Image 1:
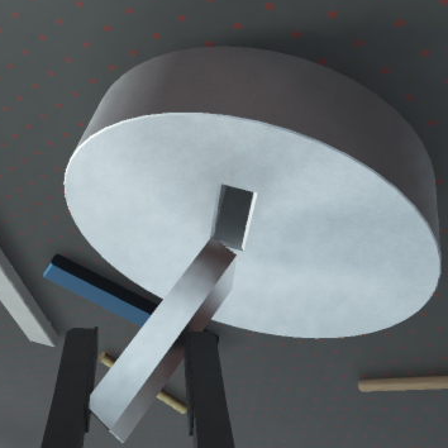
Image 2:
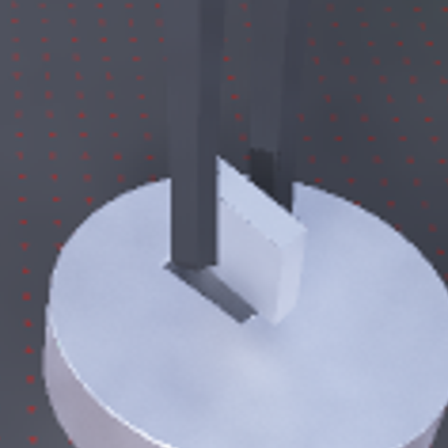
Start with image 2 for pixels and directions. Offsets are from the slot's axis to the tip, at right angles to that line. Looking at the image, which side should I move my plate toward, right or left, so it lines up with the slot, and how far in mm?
Left, 7.2 mm

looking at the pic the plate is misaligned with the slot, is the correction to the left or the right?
to the left

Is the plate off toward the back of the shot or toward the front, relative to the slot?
Toward the front

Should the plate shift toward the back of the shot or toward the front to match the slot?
Toward the back

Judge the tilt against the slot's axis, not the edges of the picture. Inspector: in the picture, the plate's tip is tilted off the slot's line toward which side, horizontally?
Right

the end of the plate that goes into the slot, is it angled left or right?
right

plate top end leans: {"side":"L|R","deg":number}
{"side":"L","deg":4}

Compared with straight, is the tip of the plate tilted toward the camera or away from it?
The tip is tilted 24° away from the camera.
